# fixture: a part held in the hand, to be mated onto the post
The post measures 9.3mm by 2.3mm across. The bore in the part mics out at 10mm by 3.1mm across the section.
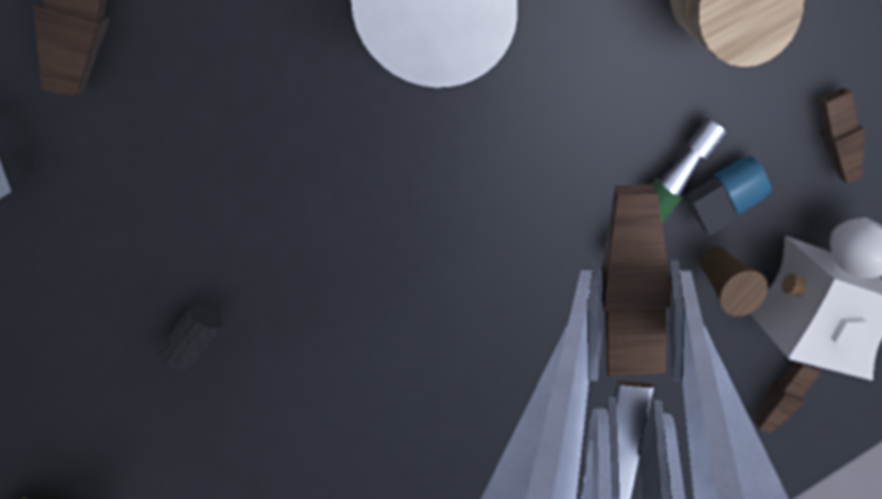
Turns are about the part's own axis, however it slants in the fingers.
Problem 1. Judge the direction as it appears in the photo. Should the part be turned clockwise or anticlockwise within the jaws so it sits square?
Clockwise

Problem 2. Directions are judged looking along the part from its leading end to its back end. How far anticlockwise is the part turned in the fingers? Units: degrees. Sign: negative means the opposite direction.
-7.2
